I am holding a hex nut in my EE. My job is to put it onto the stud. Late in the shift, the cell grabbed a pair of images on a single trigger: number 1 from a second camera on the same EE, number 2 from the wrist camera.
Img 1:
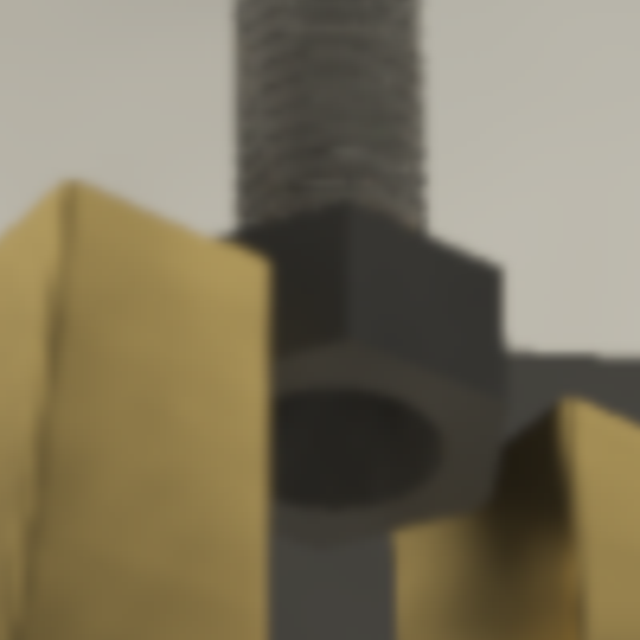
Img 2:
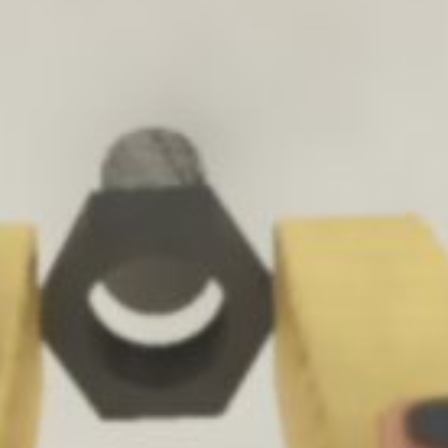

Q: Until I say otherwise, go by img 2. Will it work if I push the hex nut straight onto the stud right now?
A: Yes. It's lined up and straight, so push it straight on.
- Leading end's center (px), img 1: (332, 307)
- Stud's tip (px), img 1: (331, 248)
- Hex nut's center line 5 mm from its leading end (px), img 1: (334, 412)
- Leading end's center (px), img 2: (155, 280)
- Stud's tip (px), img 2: (155, 263)
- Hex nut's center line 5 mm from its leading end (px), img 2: (156, 311)
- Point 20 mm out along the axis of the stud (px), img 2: (158, 399)
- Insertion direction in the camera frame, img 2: [0.08, -0.34, 0.93]
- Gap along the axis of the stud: 2.9 mm
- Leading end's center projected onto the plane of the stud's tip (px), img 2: (155, 263)
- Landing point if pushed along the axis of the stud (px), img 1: (331, 248)
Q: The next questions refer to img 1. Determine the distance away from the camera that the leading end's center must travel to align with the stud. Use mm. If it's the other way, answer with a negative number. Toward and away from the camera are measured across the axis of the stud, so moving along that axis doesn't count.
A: 0.0
